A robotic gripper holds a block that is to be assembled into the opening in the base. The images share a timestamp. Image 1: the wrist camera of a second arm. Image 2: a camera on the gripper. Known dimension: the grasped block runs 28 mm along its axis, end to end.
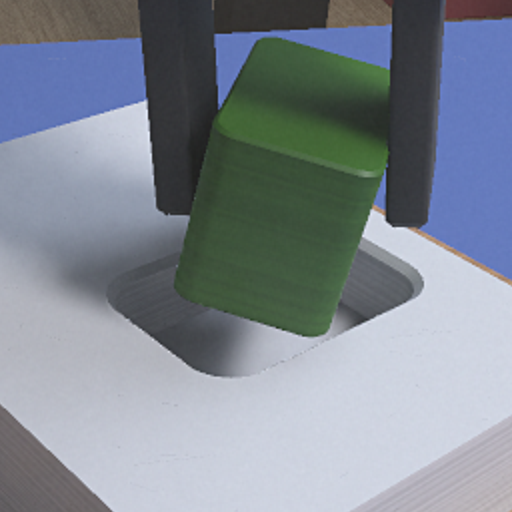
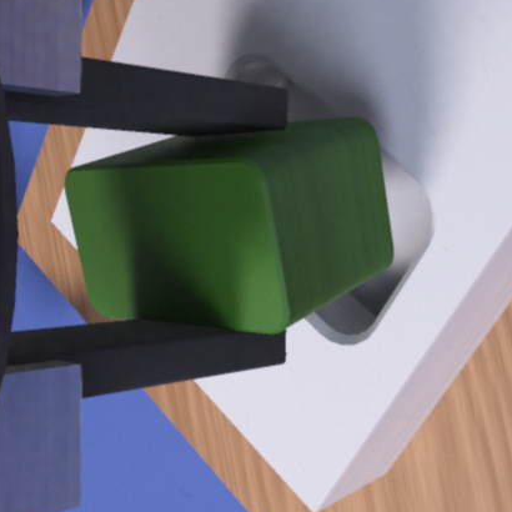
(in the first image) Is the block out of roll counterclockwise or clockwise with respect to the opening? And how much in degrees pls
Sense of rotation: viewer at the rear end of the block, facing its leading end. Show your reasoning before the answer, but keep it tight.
Across its leading end, its midline runs from [199, 235] to [337, 276]
Matched to the opening, that would run from [222, 219] to [317, 294]
So it's rolled about 37° counterclockwise
Answer: Counterclockwise, 37°

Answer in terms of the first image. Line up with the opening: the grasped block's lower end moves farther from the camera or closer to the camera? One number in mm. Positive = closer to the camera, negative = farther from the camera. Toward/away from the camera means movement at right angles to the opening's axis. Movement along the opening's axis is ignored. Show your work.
The first image: leading end at [268, 255], opening at [267, 285]
The second image: leading end at [282, 196], opening at [296, 196]
Let g be the gap along the axis, d the offset away from the first image's camera, and s the offset to the right in the first image
s ≈ -0.4 mm
In the first image it looks 4.9 mm out along the axis: 0.84 g + 0.54 d = 4.9
In the second image it looks 2.3 mm out along the axis: 0.62 g - 0.78 d = 2.3
Solving: g = 5.1 mm, d = 1.1 mm
Answer: 1.1

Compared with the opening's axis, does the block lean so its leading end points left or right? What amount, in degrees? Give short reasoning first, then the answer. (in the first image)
Leading end at [268, 255]
20 mm back along its center line: [300, 147]
If it were straight, that would be at [280, 144]
The difference has a component of 20.7 px right
At about 6.6 px/mm, that's 20.7 / 6.6 = 3.1 mm
Its rear end leans asin(3.1 / 20) = 9° that way, so its leading end points left
Answer: Left, 9°
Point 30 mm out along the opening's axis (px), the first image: [286, 118]
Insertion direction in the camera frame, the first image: [-0.04, 0.81, 0.58]
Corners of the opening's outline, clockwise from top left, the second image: [244, 46], [443, 207], [350, 353], [179, 188]
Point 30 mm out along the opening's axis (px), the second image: [169, 217]
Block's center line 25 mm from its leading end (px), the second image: [180, 239]
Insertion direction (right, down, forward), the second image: [0.68, -0.13, 0.72]
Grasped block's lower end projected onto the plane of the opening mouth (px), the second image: [301, 193]
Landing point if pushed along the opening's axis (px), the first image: [265, 281]

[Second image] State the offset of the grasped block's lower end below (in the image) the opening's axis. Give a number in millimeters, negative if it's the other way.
-0.4

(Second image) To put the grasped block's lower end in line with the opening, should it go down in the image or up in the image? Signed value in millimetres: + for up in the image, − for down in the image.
-0.4
